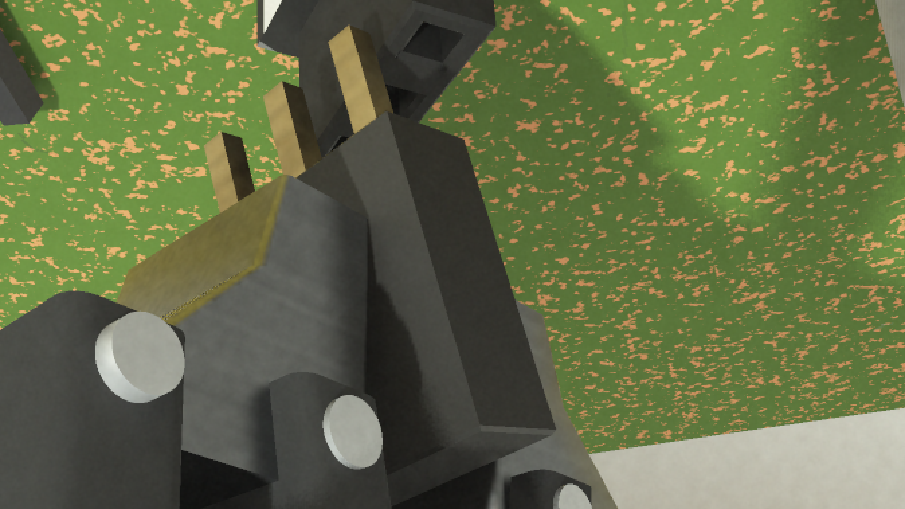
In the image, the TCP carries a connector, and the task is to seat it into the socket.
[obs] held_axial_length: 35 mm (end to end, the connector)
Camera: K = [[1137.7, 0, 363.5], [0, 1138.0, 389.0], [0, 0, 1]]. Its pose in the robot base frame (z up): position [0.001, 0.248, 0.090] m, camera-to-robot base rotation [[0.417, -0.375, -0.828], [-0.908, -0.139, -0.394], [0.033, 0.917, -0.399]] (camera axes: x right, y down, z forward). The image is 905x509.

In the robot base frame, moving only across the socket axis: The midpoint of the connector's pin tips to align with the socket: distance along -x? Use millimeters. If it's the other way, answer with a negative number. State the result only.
-0.5
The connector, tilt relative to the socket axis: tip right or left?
left
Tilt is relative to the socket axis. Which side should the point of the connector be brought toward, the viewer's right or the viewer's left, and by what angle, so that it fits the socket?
The viewer's right, 12°
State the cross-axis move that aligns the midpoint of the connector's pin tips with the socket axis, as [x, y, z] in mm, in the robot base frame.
[0.5, -9.8, 0.0]
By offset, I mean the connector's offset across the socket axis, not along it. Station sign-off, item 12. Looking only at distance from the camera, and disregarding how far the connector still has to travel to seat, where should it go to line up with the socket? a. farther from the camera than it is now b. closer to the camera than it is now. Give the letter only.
a
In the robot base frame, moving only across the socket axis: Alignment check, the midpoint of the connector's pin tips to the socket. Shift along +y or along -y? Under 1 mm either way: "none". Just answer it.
-y
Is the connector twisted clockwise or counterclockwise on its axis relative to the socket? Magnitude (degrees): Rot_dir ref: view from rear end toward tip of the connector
clockwise, 21 deg
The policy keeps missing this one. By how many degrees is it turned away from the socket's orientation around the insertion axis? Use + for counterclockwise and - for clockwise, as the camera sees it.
-21°
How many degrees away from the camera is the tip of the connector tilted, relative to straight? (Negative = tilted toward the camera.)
-6°
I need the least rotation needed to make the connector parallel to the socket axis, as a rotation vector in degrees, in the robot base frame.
[-14, 0, 0]
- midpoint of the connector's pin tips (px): [282, 92]
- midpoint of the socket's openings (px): [390, 104]
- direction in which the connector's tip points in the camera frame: [-0.25, -0.92, 0.30]
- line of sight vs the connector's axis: 57 deg
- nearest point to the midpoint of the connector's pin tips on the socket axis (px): [390, 116]
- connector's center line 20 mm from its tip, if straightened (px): [283, 305]
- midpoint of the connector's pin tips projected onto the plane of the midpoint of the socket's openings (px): [282, 80]
